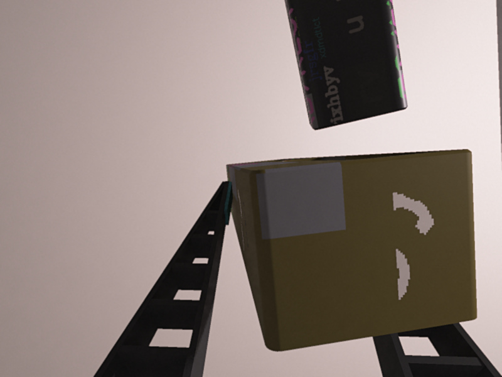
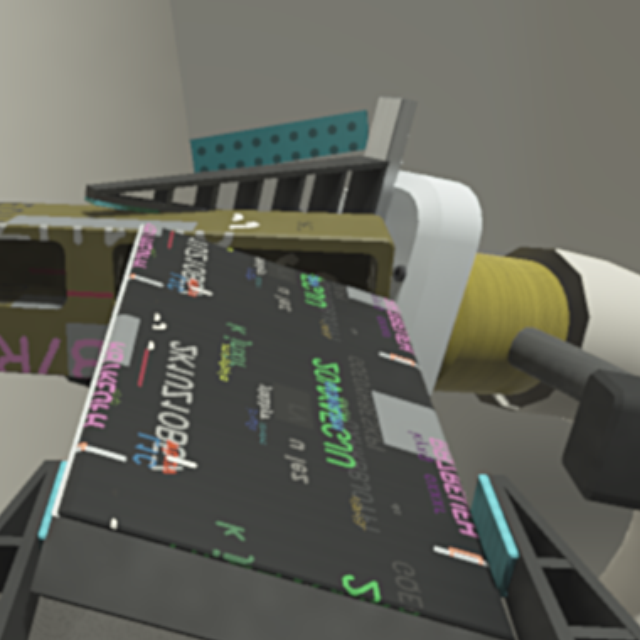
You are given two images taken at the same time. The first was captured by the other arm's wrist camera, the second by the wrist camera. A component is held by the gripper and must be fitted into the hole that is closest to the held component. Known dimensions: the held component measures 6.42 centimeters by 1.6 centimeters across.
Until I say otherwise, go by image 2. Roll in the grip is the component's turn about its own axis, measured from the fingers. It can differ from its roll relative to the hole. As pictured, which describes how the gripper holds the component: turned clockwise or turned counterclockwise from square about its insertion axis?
It's held turned clockwise from square.
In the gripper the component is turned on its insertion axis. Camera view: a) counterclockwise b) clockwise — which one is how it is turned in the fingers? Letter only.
b
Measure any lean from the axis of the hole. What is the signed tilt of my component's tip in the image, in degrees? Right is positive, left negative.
-4°
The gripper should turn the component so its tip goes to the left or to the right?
So the tip goes to the right.
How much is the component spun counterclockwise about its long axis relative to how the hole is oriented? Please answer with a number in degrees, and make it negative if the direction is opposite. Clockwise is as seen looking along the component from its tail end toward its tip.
-17
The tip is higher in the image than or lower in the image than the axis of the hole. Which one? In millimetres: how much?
Higher, 0.6 mm
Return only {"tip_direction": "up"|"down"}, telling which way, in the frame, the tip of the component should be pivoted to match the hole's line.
{"tip_direction": "down"}
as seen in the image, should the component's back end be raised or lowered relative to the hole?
it should be raised.
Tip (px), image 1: [340, 119]
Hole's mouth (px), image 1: [333, 157]
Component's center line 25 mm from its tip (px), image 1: [322, 21]
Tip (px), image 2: [262, 292]
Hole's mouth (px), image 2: [241, 283]
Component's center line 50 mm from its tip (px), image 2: [266, 401]
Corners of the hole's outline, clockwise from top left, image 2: [111, 242], [380, 253], [371, 325], [112, 311]
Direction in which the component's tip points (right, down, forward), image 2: [0.07, -0.57, 0.82]
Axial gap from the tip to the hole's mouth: 10.0 mm
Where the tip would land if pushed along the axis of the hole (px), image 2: [264, 282]
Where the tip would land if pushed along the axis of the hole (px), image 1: [343, 157]
